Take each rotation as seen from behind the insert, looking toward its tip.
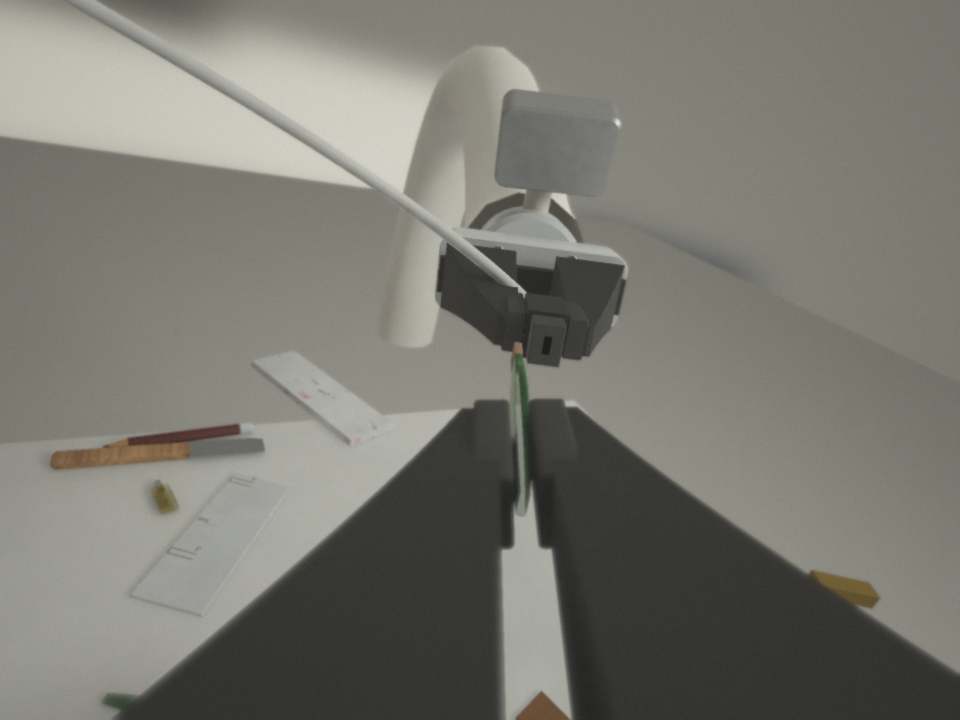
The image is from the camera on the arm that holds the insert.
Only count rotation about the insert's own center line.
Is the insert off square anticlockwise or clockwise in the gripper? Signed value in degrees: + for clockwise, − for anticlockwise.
+12.0
